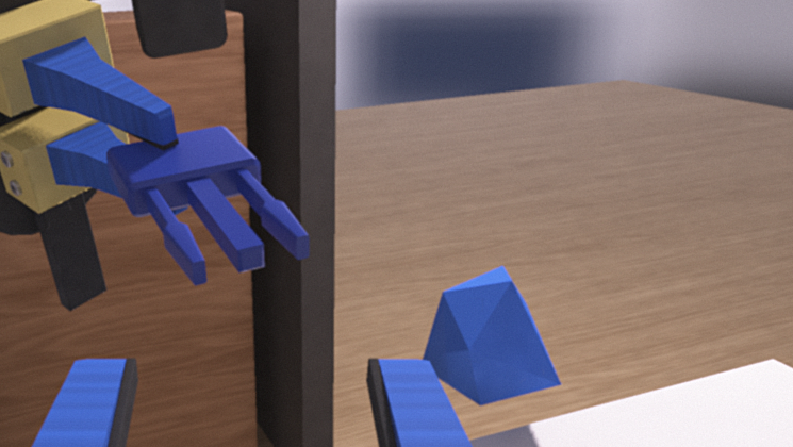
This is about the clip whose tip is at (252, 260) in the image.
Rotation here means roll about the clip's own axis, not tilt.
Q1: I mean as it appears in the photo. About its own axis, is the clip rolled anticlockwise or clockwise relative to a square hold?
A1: Clockwise
